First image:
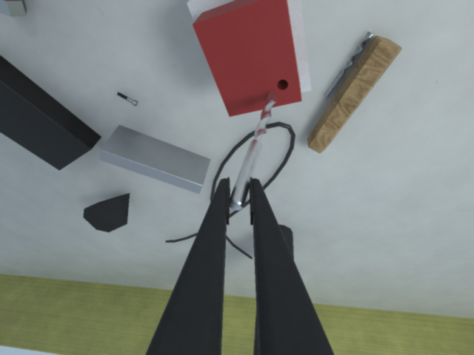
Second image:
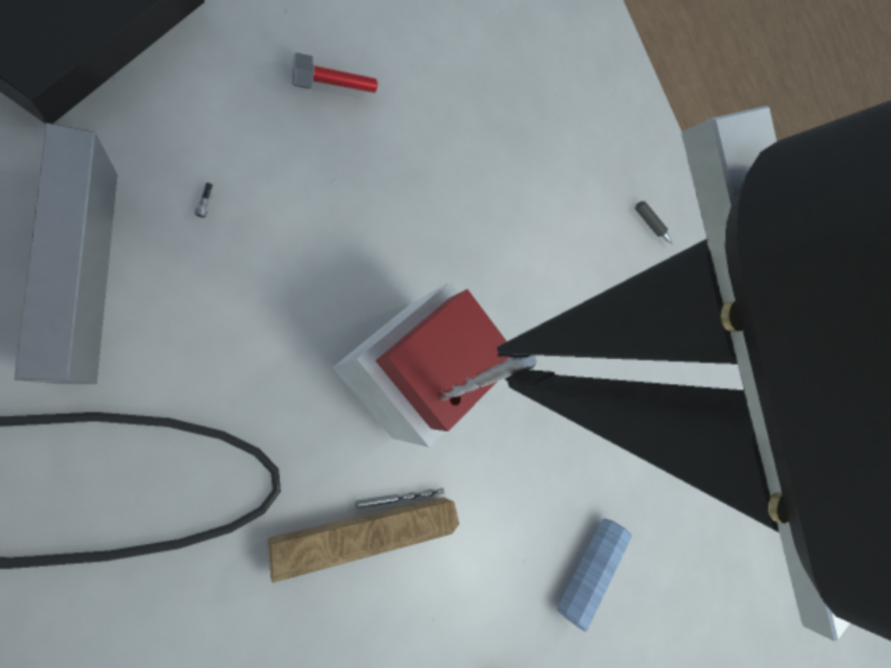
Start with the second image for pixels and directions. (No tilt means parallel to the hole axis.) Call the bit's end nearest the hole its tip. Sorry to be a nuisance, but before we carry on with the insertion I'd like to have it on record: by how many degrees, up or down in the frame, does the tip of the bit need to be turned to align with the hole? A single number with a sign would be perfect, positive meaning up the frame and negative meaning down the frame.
+7°
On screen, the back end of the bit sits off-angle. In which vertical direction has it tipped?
Up
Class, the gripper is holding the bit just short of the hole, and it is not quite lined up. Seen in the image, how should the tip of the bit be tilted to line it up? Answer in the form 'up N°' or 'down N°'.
up 7°
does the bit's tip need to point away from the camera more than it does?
no
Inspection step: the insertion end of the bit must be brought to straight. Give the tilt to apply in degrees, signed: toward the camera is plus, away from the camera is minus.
3°
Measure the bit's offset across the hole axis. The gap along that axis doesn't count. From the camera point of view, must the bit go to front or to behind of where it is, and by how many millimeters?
To behind, 8.3 mm
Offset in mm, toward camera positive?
8.3 mm
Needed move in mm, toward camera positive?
-8.3 mm
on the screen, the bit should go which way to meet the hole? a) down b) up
a
